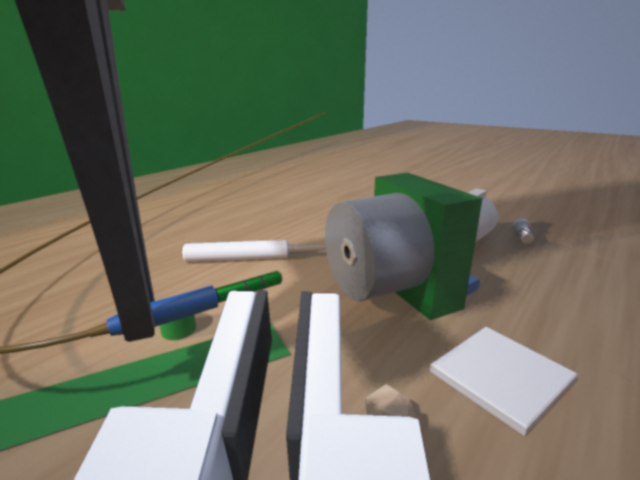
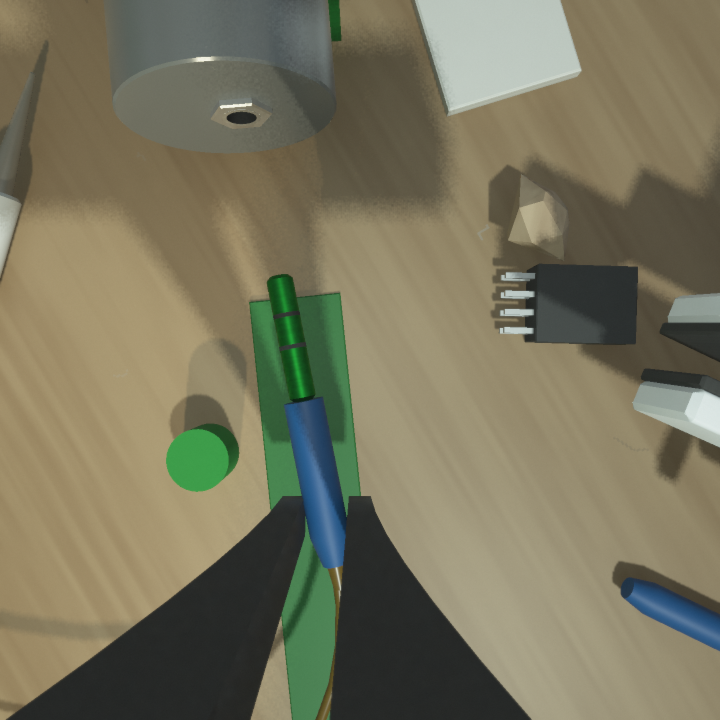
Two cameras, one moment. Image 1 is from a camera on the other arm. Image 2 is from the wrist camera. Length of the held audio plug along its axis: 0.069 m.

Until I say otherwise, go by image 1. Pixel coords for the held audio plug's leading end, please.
[280, 276]
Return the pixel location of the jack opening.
[347, 252]
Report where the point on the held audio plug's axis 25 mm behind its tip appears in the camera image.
[226, 292]
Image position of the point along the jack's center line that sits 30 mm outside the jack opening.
[290, 264]
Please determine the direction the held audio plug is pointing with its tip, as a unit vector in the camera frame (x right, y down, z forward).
[0.85, -0.22, 0.48]
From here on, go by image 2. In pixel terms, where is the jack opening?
[241, 117]
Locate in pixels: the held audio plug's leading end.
[278, 276]
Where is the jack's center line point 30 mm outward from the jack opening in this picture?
[252, 246]
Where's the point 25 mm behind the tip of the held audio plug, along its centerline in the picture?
[299, 379]
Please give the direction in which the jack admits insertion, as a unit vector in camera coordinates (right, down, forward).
[-0.08, -1.00, 0.00]
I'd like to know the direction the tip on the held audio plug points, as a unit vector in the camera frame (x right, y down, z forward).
[-0.19, -0.98, -0.01]
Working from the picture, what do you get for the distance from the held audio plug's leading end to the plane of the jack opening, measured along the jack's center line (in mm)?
37.0
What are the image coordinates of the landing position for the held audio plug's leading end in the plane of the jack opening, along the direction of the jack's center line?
[265, 119]
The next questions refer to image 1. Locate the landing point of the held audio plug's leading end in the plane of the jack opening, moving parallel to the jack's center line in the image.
[352, 260]
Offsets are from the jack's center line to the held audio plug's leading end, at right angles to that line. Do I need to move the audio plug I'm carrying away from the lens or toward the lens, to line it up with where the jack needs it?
I need to move it away from the lens.
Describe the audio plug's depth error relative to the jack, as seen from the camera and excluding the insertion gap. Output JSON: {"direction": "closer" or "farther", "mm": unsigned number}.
{"direction": "closer", "mm": 3.5}
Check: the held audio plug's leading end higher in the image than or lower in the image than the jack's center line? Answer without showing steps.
Lower
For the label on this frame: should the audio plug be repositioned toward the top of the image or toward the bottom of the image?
Top
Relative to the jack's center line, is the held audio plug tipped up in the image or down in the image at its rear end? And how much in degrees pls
3° down
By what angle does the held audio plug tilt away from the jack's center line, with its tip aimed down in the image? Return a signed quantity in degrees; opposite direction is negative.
-3
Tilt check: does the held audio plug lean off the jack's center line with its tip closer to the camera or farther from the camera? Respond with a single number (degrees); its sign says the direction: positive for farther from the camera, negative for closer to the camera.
5
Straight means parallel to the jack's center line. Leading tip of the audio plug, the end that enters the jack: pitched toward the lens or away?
Away
